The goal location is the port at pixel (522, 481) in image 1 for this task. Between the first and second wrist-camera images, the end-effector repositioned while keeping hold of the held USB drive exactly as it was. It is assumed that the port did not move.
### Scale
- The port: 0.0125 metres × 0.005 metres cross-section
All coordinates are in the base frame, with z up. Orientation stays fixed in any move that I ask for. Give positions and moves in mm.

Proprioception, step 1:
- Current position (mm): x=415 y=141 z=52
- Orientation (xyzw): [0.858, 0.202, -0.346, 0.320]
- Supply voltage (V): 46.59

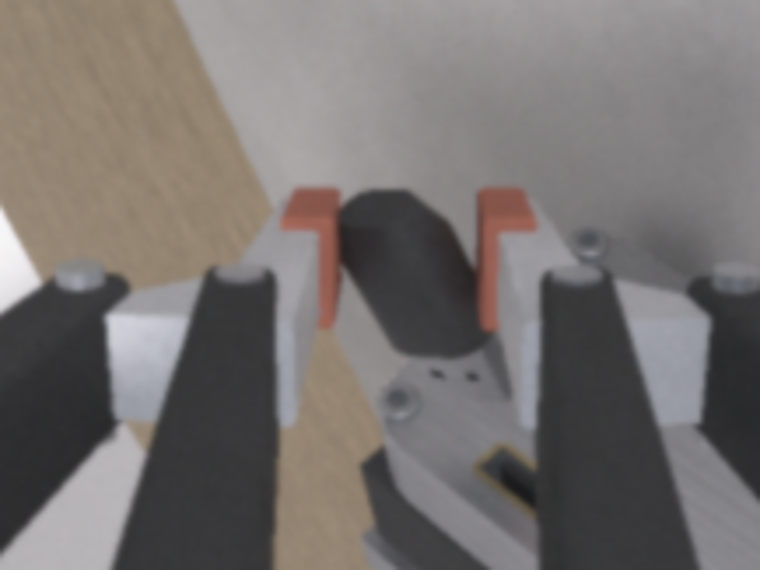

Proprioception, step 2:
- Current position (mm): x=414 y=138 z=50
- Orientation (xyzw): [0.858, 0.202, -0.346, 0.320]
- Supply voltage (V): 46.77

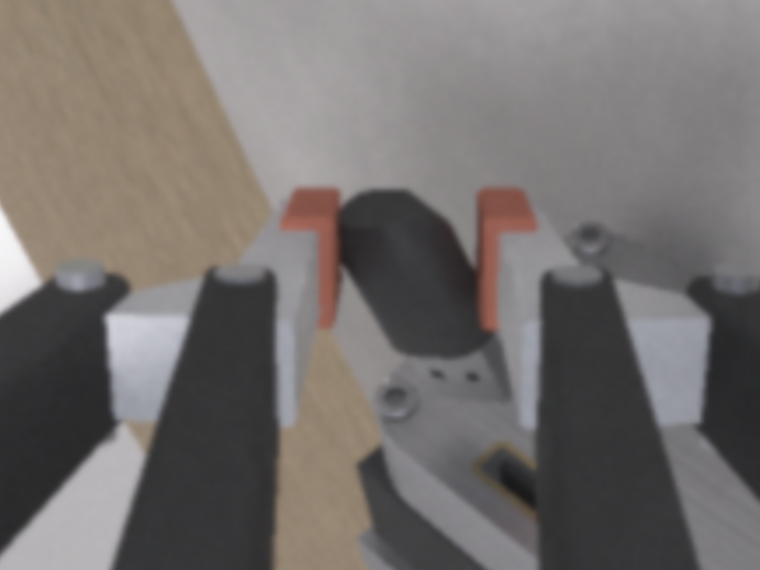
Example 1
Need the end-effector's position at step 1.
x=415 y=141 z=52
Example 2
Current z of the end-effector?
50
